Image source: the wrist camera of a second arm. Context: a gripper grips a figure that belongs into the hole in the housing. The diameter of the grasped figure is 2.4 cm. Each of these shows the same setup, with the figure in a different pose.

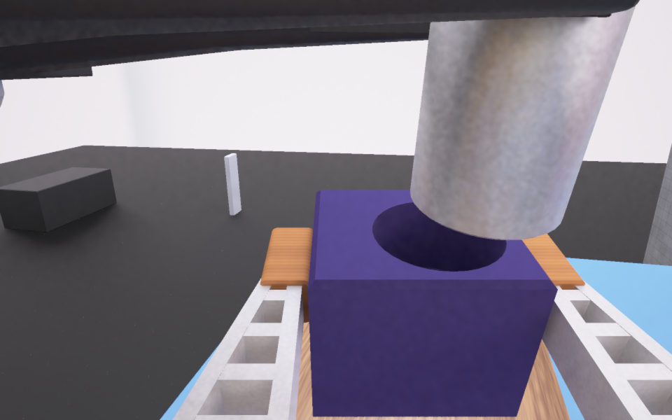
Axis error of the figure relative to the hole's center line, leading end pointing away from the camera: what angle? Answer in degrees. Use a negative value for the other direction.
+1
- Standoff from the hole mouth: 17 mm

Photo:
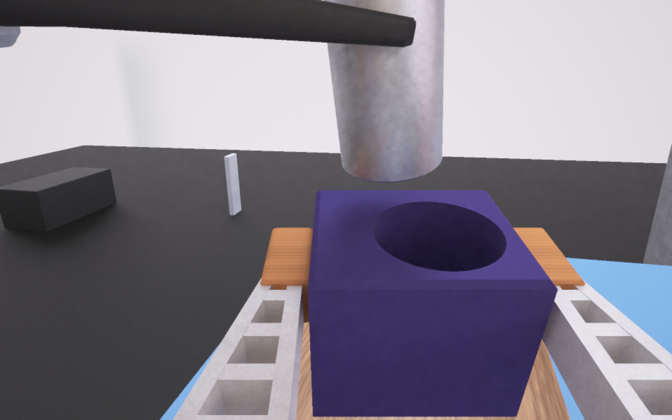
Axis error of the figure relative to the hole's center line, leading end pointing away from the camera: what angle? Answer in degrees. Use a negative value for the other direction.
+4
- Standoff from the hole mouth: 11 mm

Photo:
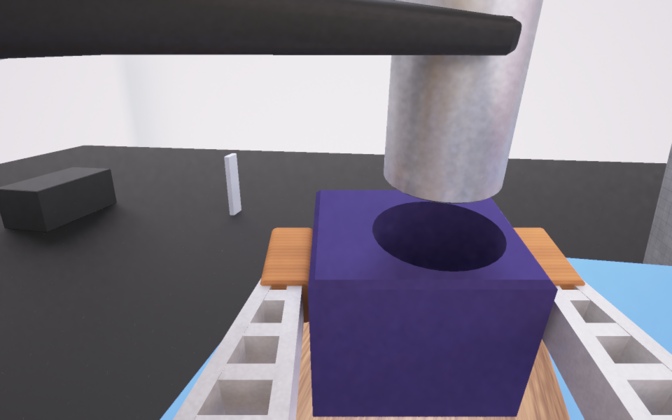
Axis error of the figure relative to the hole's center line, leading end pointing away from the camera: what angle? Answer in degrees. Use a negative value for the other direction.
+1
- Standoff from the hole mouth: 13 mm
